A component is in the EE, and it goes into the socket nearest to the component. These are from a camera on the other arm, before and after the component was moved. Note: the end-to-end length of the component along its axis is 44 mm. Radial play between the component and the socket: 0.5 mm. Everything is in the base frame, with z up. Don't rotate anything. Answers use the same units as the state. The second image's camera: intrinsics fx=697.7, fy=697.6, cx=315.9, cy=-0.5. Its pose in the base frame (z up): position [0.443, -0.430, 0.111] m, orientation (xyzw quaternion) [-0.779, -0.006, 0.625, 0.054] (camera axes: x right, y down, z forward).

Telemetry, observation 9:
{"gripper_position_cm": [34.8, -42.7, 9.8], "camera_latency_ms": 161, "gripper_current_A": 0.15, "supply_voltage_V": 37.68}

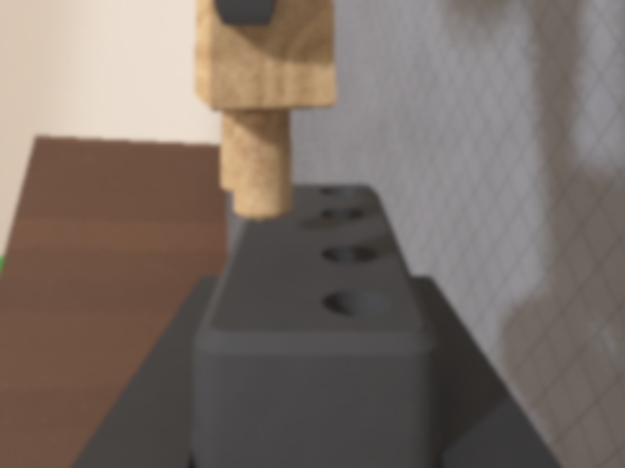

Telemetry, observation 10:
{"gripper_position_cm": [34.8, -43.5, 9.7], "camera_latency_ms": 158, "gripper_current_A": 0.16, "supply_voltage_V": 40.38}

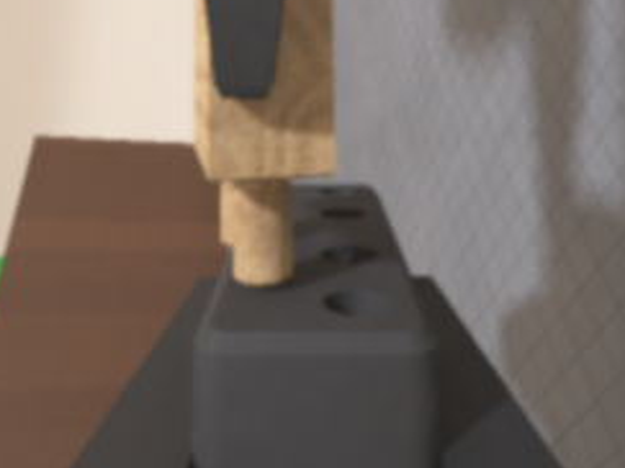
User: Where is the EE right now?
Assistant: [34.8, -43.5, 9.7]
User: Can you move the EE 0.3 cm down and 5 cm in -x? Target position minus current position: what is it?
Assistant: [-5.0, 0.0, -0.3]
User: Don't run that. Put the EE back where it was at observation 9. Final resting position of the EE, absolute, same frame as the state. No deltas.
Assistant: [34.8, -42.7, 9.8]
